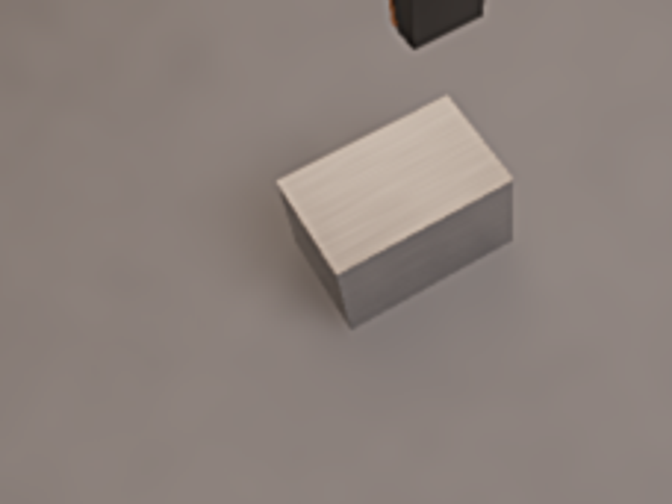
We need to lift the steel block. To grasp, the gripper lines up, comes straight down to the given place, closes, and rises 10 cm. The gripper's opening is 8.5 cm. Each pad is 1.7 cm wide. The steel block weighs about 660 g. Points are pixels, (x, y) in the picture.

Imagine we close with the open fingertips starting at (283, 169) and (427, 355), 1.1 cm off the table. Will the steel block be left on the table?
No
